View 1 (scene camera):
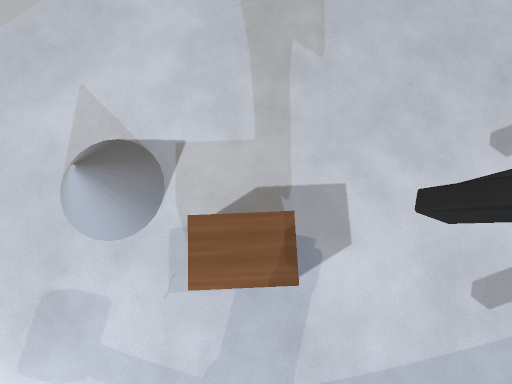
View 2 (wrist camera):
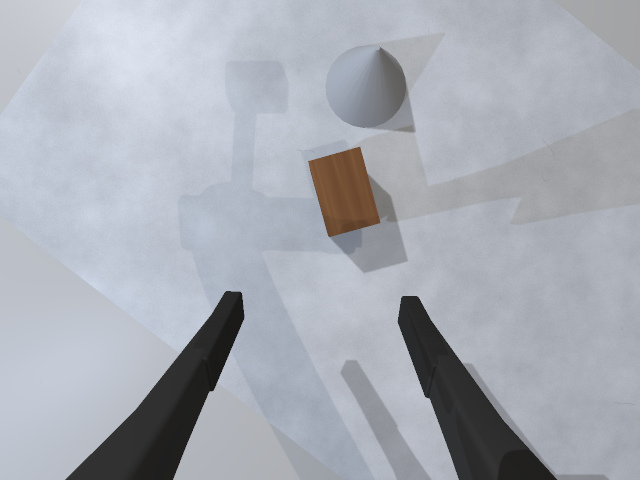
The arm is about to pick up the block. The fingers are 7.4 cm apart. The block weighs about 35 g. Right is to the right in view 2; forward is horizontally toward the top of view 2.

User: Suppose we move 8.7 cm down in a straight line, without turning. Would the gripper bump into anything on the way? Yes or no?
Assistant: Yes
